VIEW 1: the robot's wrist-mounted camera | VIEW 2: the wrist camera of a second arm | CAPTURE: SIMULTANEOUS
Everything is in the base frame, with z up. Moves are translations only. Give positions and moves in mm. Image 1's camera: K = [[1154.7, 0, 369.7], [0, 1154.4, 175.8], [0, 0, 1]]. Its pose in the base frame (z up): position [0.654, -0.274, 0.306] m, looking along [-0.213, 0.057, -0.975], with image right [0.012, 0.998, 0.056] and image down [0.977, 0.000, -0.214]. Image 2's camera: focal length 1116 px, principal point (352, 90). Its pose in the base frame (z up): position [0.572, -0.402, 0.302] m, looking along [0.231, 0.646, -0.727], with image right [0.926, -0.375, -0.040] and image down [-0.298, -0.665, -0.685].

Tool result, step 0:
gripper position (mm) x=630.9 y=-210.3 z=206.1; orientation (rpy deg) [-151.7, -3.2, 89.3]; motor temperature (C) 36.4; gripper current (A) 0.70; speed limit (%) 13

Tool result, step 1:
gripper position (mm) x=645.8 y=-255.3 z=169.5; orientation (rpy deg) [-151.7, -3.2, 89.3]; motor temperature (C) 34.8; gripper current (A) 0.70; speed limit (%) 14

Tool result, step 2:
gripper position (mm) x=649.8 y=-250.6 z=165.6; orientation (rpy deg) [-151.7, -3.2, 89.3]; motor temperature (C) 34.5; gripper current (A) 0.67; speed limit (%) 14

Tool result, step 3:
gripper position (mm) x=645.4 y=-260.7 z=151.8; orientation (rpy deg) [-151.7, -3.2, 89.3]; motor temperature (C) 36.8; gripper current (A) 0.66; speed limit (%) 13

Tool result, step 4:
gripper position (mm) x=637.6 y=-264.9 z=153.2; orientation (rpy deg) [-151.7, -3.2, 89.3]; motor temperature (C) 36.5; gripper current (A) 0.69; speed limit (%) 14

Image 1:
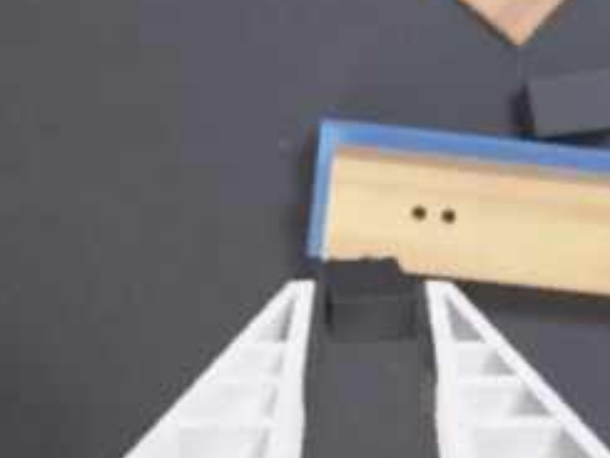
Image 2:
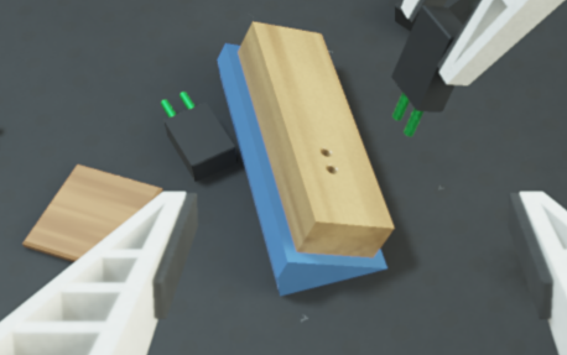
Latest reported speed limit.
14%

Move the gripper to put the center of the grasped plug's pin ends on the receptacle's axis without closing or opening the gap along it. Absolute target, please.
x=638.7 y=-251.0 z=153.5
